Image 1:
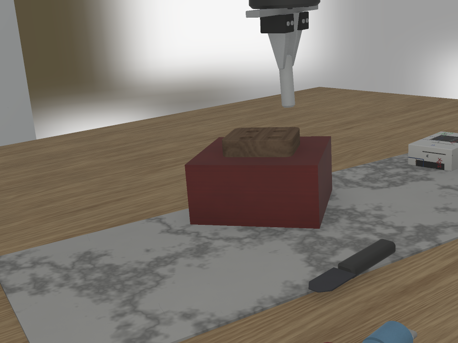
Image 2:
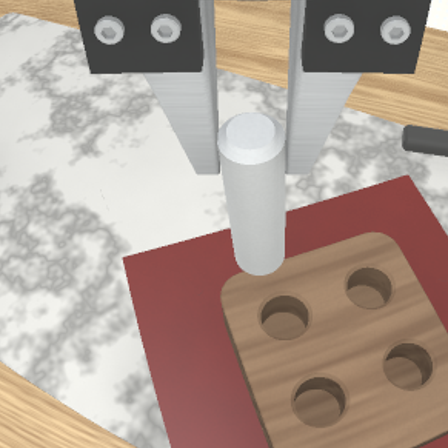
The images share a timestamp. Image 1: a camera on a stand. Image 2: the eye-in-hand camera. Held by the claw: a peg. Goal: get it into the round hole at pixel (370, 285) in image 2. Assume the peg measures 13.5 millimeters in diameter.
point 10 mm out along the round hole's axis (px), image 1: (274, 126)
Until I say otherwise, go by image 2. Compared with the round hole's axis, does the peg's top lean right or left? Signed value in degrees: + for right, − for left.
-1.0
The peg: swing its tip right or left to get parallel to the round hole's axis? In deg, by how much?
left, 1.0°
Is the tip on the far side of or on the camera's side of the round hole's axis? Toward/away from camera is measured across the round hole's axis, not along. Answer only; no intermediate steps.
camera's side
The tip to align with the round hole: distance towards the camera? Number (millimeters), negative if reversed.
-9.6
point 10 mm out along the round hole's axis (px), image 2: (375, 270)
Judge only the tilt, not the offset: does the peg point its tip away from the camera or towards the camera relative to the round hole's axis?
away
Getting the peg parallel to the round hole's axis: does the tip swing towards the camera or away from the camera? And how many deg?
towards, 3.3°
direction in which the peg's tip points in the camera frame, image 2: [0.05, 0.63, 0.77]
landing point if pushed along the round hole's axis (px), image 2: (260, 294)
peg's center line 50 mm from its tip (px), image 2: (251, 137)
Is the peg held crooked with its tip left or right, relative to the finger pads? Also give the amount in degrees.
right, 2.7°
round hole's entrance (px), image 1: (274, 136)
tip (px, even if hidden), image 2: (260, 256)
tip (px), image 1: (288, 107)
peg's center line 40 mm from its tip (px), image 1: (285, 67)
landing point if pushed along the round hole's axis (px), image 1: (289, 129)
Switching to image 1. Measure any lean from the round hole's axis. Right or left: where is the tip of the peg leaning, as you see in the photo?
right
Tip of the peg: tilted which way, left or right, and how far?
1.8° to the right
